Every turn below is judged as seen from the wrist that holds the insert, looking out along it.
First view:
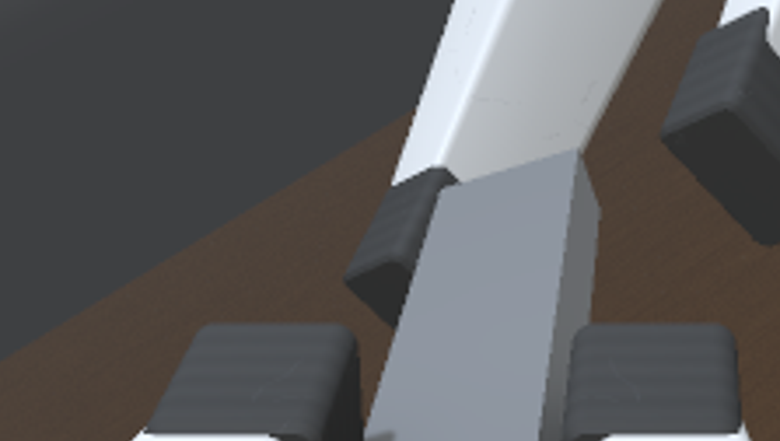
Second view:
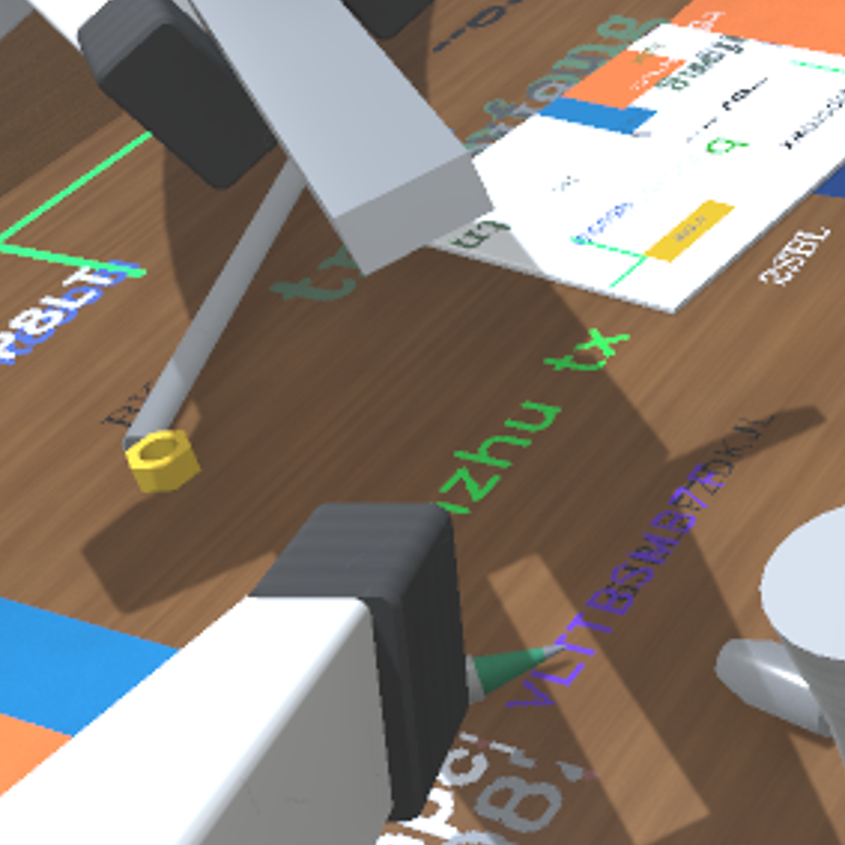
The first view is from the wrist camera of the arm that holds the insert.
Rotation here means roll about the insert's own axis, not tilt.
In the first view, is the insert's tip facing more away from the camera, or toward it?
Away
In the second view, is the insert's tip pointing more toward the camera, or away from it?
Toward
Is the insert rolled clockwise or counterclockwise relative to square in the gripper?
Counterclockwise
